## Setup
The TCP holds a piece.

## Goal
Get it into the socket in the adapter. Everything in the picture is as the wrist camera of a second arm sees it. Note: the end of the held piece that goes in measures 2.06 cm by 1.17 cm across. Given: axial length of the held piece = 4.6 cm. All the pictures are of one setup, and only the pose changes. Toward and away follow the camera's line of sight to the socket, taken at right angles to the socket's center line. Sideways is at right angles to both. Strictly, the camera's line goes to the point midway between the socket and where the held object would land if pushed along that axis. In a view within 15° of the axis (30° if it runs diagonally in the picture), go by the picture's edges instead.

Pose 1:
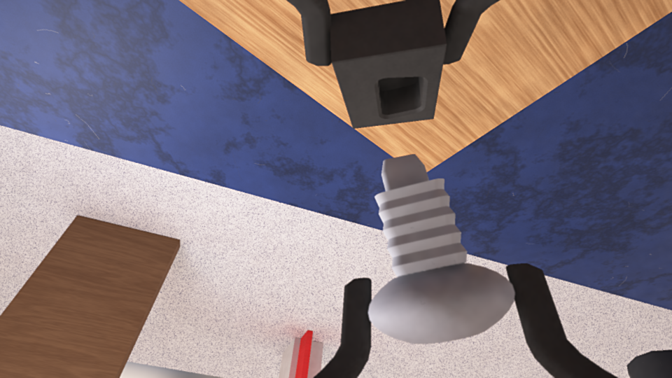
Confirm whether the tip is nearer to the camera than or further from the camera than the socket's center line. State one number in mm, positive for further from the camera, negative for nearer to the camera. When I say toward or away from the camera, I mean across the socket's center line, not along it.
-1.2
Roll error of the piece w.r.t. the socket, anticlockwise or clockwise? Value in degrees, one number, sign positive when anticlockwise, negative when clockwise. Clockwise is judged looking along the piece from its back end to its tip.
2
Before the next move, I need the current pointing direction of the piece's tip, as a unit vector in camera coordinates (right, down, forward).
[-0.19, -0.93, 0.31]
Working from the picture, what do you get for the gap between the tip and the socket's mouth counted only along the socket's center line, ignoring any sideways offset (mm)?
22.7

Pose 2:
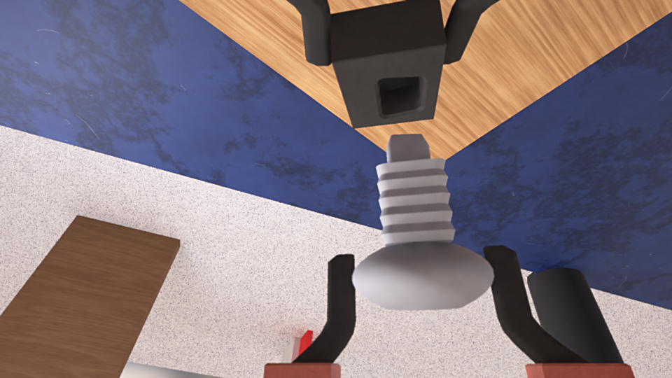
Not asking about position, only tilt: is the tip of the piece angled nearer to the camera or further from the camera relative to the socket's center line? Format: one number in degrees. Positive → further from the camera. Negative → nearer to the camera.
0
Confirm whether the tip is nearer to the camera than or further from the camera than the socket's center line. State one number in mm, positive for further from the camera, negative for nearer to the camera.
0.0
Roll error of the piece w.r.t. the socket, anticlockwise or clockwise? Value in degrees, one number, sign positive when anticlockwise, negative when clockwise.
0
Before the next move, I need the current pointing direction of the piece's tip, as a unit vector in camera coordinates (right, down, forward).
[-0.04, -0.96, 0.29]
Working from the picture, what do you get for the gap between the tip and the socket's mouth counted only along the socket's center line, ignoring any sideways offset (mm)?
15.7

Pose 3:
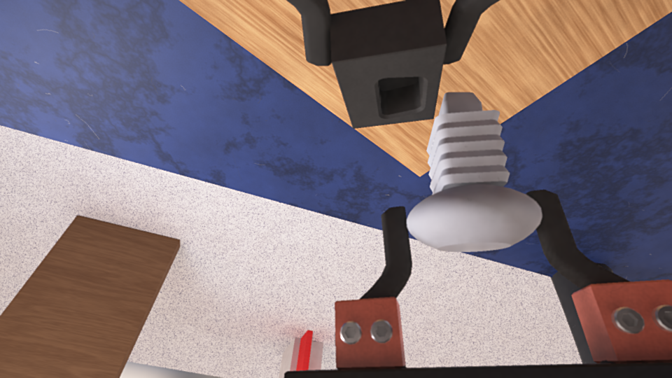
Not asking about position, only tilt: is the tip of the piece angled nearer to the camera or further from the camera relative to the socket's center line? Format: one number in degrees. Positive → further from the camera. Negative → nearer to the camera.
1
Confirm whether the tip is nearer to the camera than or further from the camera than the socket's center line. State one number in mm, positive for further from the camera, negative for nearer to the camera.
9.8
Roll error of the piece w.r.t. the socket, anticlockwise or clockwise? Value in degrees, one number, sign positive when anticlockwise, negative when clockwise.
-2
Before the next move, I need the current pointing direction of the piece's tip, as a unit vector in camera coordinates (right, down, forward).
[0.00, -0.96, 0.29]
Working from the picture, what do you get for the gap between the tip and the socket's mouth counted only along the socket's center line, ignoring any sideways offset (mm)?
0.3

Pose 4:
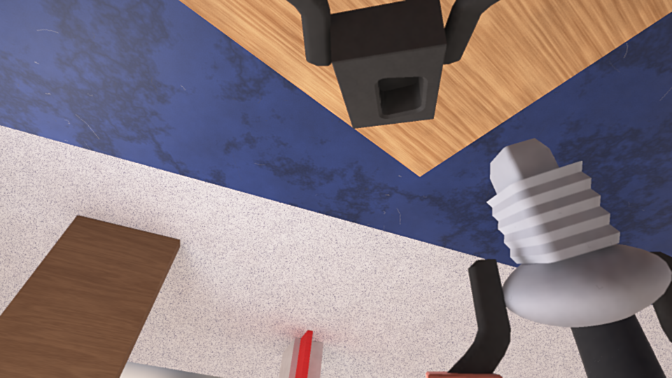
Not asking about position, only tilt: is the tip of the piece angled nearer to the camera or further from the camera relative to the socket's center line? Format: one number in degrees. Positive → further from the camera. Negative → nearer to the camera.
-6
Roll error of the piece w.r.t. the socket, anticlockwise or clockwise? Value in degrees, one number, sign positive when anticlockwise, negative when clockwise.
0
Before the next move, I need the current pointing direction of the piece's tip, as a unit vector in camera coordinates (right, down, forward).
[-0.28, -0.92, 0.26]
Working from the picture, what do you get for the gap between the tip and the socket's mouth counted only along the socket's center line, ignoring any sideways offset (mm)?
20.2
